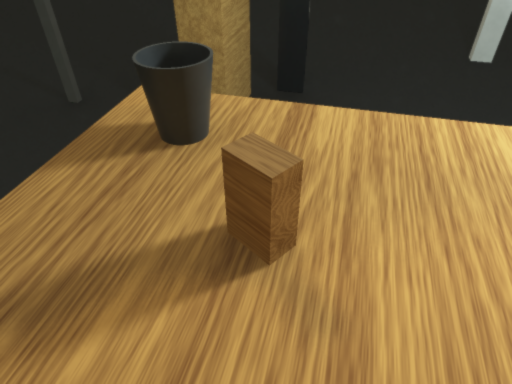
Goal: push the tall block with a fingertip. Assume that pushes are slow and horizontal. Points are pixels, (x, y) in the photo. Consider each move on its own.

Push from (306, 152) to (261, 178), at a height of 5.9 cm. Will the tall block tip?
Yes.

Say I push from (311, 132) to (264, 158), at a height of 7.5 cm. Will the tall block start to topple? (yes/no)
yes
